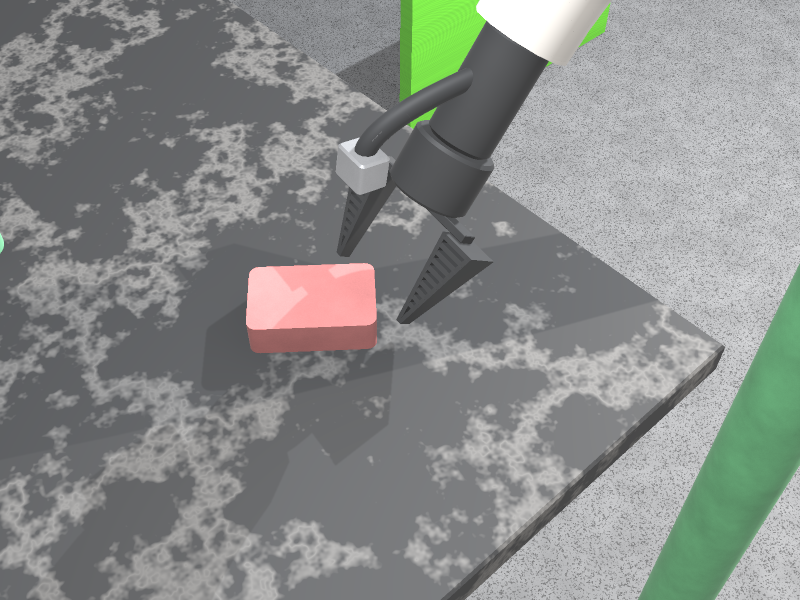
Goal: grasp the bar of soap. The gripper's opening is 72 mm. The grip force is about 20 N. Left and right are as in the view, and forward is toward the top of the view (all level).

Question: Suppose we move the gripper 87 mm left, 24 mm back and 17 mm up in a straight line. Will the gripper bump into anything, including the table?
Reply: Yes.
